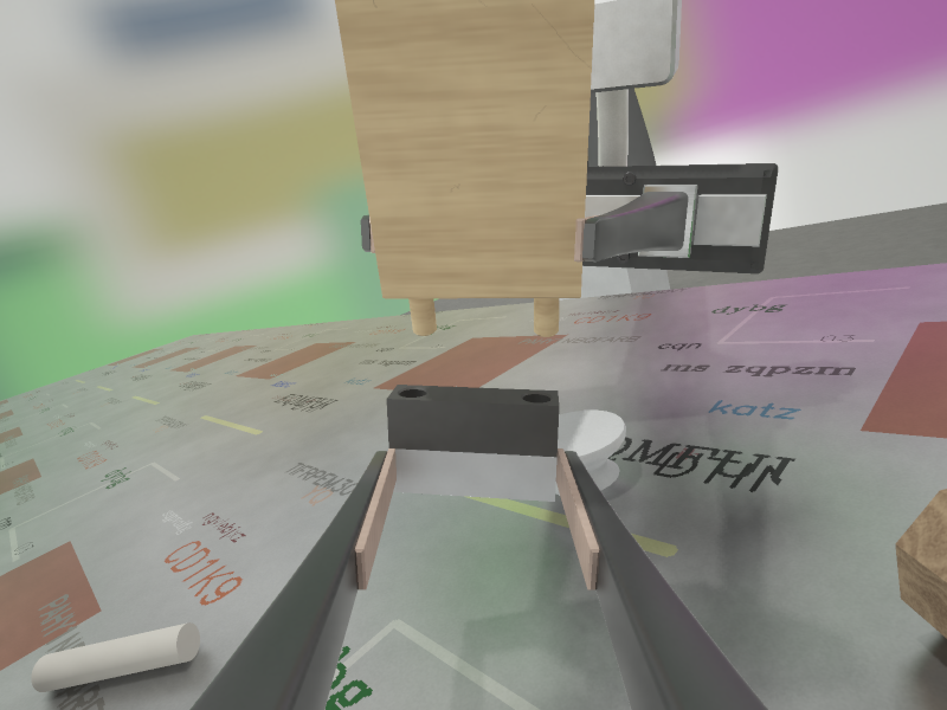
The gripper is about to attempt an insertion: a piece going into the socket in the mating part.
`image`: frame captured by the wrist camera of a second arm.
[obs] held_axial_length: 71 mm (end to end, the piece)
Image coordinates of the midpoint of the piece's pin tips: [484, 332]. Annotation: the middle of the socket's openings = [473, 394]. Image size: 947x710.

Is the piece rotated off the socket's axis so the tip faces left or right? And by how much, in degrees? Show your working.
Tip at [484, 332]
50 mm back along its center line: [472, 104]
If it were straight, that would be at [486, 105]
The difference has a component of 13.9 px left
At about 4.92 px/mm, that's 13.9 / 4.92 = 2.8 mm
Its rear end leans asin(2.8 / 50) = 3° that way, so its tip points right
Final answer: 3° right

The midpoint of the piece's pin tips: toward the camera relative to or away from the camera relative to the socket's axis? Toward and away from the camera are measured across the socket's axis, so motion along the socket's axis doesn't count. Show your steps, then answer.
Tip at [484, 332], socket at [473, 394]
Gap along the axis ≈ 13.4 mm
Pushed straight in, it lands at [484, 384]
Its miss has a component of 10.1 px away from the camera
Scale that way ≈ 1.41 px/mm
Offset = 10.1 / 1.41 = 7.2 mm
Final answer: Away

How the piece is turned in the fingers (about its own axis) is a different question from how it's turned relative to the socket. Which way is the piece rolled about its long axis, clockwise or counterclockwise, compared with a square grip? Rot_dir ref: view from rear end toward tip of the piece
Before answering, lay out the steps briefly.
Across its tip, its midline runs from [413, 331] to [558, 332]
Square in the fingers, that would run from [419, 323] to [555, 341]
So it's rolled about 15° counterclockwise
Final answer: Counterclockwise

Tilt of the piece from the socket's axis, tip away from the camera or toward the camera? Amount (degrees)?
15° away
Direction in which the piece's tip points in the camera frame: [0.06, 0.85, 0.52]
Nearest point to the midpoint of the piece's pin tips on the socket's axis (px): [473, 339]
